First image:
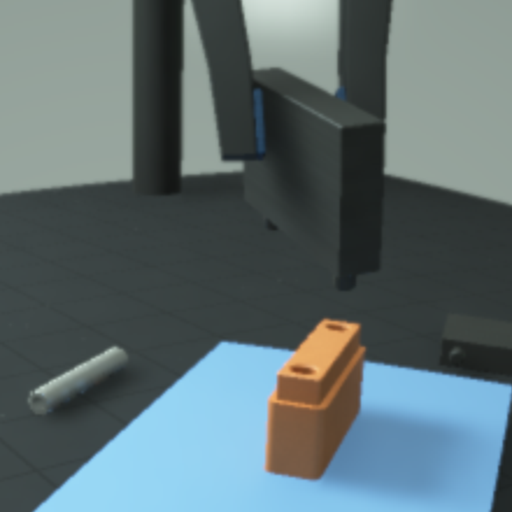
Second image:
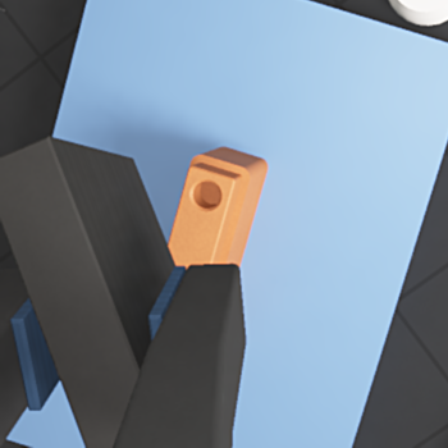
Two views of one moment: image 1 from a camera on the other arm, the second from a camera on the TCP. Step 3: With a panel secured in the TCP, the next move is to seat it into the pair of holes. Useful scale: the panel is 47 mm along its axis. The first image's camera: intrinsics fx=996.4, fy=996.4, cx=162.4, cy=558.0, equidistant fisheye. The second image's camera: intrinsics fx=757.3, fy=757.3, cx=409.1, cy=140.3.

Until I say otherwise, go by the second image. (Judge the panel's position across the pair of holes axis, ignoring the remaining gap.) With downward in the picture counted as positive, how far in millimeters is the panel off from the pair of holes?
-3.8 mm
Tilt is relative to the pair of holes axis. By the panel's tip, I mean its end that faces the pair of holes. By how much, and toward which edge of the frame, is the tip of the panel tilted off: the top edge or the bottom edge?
12° toward the bottom edge
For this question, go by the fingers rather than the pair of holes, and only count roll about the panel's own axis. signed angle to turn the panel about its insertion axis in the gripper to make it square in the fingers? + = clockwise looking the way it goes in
+22°
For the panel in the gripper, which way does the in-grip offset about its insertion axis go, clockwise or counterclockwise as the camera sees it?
counterclockwise
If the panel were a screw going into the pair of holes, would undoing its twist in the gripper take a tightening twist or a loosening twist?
It would take a tightening twist of 22 degrees.
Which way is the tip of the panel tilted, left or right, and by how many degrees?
Left, 3 degrees
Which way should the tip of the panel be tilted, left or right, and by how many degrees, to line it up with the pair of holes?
Right, 3 degrees
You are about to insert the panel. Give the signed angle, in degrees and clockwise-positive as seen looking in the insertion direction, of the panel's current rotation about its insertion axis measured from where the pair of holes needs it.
-41°
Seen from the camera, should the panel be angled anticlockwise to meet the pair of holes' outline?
No
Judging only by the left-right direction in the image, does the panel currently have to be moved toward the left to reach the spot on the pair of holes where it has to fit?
Yes
